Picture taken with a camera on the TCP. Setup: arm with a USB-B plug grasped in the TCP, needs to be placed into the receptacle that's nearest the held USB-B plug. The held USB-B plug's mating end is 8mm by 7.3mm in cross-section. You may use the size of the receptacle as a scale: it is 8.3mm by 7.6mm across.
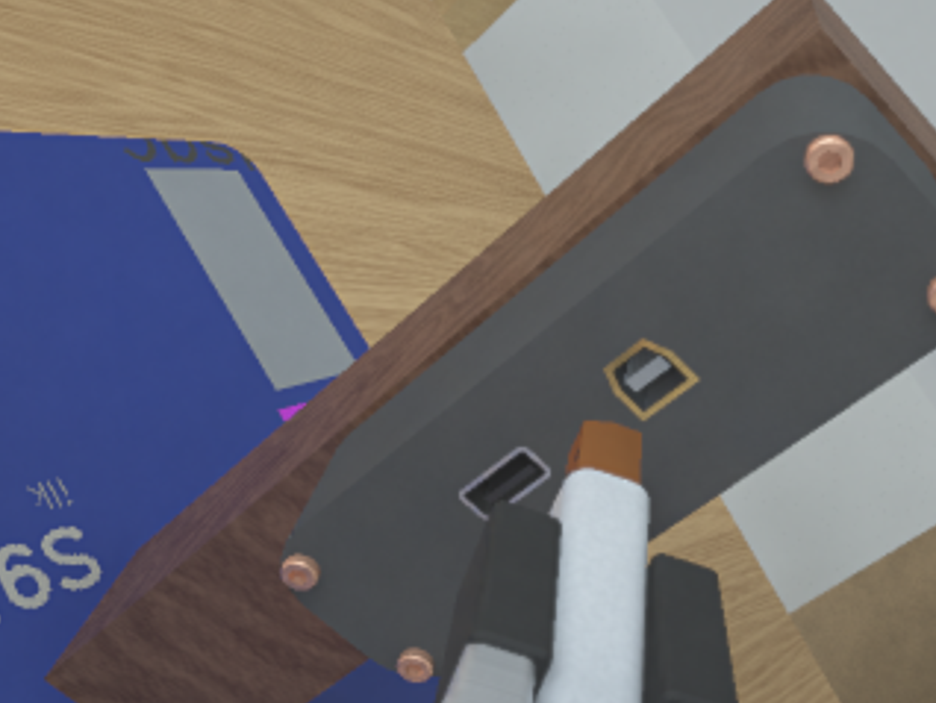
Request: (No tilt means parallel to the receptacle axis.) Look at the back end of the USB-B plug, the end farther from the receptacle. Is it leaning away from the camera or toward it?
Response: Away
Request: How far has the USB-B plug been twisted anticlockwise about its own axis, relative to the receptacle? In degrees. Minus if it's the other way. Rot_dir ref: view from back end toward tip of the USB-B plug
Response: 26
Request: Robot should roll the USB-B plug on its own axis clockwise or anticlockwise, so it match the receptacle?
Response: clockwise
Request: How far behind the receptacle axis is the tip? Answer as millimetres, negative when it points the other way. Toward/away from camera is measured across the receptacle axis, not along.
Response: 4.0
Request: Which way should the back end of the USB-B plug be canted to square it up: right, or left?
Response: It should be canted left.
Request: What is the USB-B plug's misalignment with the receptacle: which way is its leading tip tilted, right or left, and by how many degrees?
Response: Left, 3 degrees
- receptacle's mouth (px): x=647, y=377
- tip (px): x=603, y=445
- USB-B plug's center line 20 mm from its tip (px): x=592, y=559
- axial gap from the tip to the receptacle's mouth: 11.2 mm
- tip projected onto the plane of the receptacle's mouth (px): x=612, y=397
